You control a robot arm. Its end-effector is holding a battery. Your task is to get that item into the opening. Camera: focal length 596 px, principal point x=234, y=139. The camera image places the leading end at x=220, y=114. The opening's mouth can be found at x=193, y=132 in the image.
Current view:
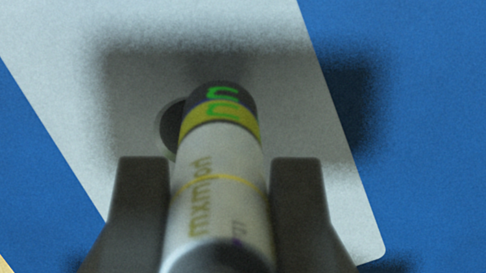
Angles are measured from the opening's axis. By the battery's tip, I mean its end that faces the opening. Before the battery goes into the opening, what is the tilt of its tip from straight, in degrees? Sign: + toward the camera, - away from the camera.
-2°
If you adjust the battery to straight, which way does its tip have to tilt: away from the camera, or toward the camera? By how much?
Toward the camera, 2 degrees
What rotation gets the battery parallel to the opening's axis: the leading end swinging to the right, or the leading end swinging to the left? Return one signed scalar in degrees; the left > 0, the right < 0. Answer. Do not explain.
1
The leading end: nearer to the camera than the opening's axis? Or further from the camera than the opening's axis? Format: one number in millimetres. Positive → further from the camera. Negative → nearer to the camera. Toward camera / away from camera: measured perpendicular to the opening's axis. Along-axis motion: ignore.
-9.2
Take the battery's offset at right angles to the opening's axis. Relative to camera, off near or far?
Near
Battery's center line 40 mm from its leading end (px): x=219, y=237
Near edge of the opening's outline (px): x=193, y=101
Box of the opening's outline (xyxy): [158, 101, 227, 162]
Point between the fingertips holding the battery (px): x=219, y=194
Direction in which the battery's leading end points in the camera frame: [-0.02, -0.45, 0.89]
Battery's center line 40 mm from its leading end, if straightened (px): x=225, y=244
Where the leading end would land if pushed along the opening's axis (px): x=219, y=93
